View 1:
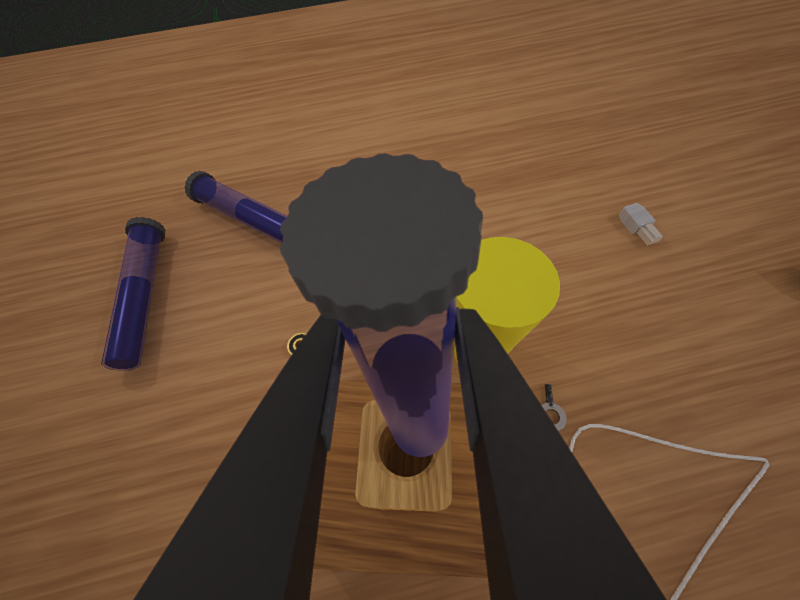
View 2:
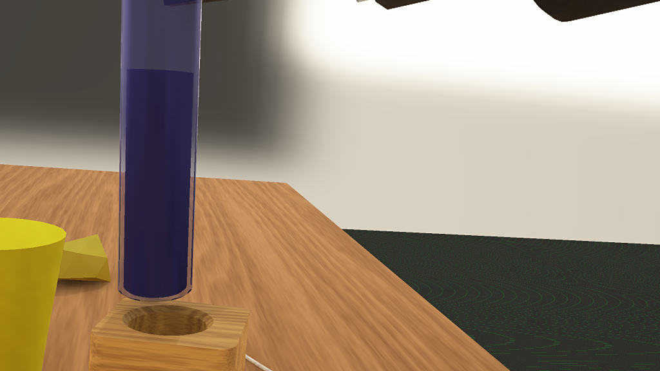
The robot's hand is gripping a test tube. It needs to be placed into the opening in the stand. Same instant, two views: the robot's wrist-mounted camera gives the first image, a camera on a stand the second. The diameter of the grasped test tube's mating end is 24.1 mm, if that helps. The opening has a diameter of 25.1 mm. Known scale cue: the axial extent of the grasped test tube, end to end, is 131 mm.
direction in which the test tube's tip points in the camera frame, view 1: [0.09, 0.52, 0.85]
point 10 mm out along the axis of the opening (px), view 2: (170, 290)
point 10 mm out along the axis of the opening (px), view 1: (405, 442)
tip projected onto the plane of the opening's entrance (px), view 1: (420, 431)

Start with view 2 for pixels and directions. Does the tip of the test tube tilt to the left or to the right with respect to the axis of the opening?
right

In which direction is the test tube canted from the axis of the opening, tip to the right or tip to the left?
right

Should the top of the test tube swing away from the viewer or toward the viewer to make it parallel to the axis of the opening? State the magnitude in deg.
away, 2°

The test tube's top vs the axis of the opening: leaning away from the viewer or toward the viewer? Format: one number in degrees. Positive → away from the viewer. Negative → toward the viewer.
-2
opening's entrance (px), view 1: (406, 445)

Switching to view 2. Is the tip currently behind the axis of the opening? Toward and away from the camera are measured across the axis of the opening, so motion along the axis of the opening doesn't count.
yes

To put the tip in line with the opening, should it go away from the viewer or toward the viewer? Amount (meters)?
toward, 0.0075 m
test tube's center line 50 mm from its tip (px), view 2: (158, 142)
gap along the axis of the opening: 0.0073 m
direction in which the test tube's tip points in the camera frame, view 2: [-0.07, 0.98, 0.19]
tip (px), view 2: (155, 290)
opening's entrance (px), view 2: (168, 319)
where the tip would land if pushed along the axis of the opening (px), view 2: (153, 311)

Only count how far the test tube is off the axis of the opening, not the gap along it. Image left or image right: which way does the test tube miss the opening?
Image left

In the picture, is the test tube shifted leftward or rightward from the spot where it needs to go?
It's shifted leftward.
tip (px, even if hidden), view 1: (420, 428)

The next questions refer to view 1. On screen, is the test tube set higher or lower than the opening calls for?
higher
